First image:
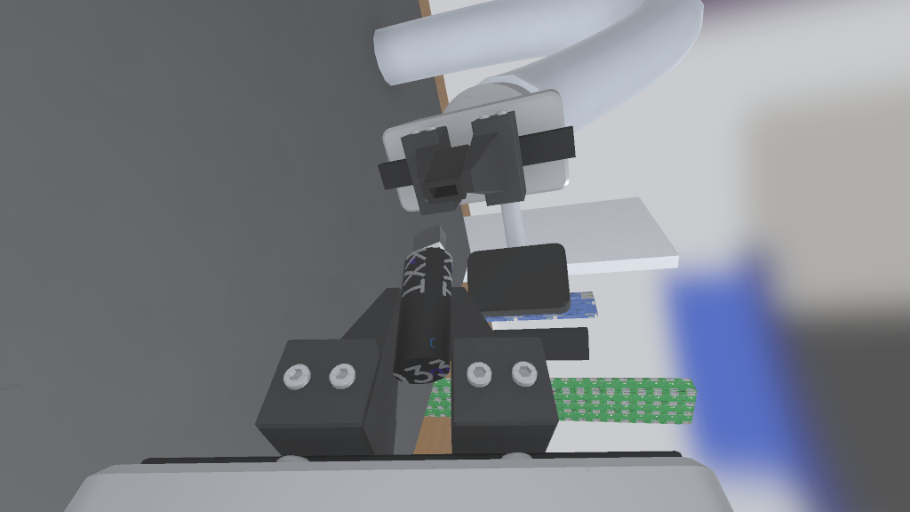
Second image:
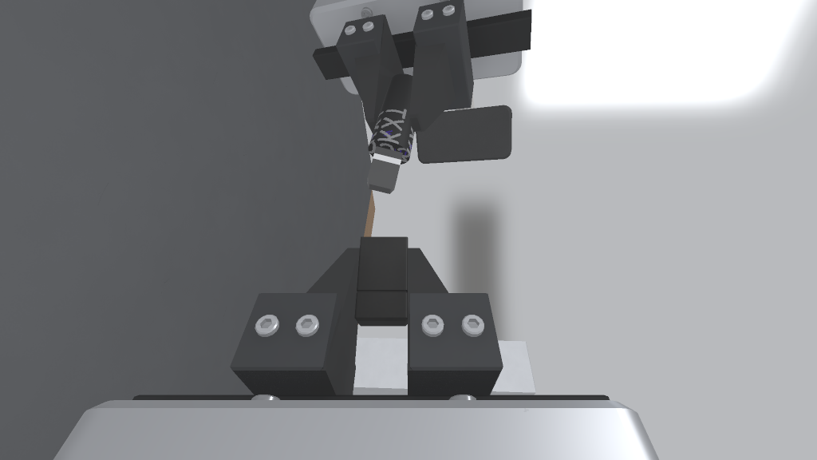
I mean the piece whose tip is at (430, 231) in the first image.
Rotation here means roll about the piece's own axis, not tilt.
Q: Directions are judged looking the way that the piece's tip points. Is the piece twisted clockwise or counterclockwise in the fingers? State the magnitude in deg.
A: counterclockwise, 26°
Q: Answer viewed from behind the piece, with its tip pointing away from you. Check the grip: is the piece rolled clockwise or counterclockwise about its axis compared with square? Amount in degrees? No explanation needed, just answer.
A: counterclockwise, 26°
